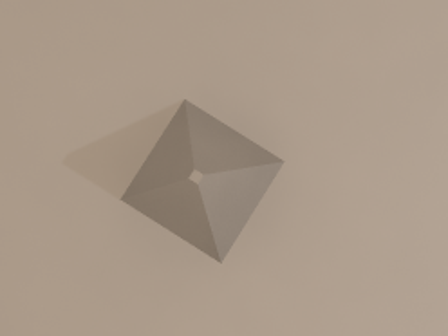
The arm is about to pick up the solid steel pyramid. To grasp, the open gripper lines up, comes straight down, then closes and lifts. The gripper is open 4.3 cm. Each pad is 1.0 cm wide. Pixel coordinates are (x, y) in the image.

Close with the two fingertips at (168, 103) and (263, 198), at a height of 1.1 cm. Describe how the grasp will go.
It slips out of the fingers as they lift.
